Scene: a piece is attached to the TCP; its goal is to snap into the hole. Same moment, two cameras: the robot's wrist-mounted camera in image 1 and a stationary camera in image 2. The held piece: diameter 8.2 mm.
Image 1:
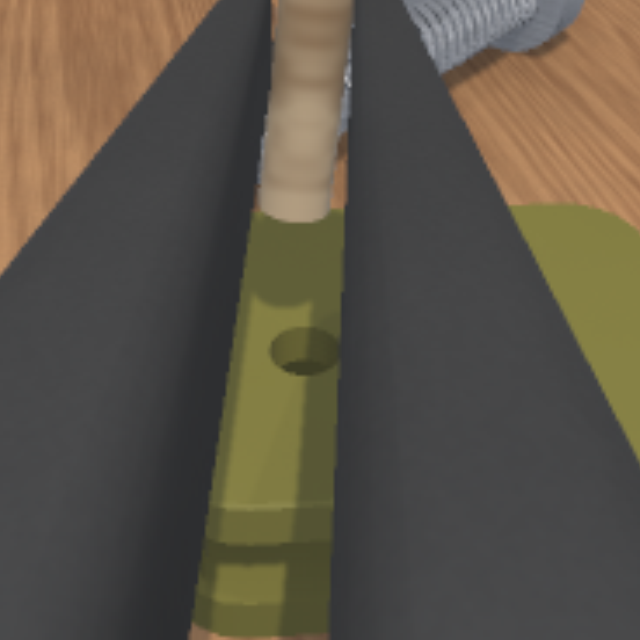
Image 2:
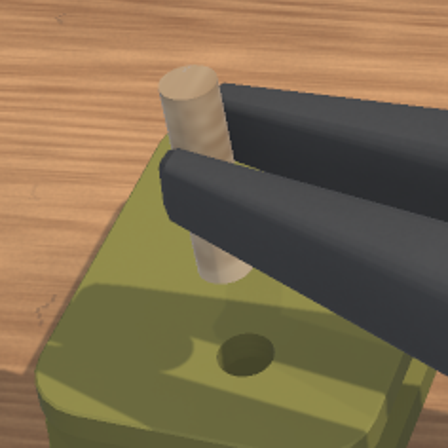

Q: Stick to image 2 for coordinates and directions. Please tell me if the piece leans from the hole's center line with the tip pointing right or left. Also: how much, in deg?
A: 3° right

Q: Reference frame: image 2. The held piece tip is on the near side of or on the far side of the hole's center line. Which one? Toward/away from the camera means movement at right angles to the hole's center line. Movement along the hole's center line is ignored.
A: near side

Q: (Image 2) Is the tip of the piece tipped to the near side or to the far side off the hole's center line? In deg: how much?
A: 7° to the near side

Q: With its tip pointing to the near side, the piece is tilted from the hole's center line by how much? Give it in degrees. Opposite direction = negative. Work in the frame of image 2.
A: +7

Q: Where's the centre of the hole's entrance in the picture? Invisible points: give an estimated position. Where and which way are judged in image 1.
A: (305, 350)

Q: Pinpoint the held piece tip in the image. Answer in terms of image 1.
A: (294, 205)

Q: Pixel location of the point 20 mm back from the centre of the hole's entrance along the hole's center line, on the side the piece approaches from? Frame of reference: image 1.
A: (308, 212)

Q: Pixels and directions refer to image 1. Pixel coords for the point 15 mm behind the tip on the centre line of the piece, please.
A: (307, 83)

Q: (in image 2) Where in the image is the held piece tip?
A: (226, 265)

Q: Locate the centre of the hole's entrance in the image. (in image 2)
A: (245, 354)

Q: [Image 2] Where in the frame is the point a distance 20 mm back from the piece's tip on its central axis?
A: (203, 156)

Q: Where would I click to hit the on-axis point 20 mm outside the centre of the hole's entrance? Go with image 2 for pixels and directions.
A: (232, 262)

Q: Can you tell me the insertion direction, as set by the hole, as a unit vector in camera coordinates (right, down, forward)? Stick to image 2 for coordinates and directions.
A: [0.01, 0.77, 0.64]

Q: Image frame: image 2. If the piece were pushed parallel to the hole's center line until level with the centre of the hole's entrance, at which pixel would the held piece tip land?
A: (240, 362)

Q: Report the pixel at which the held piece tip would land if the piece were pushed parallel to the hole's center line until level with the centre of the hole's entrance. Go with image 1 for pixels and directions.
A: (291, 349)
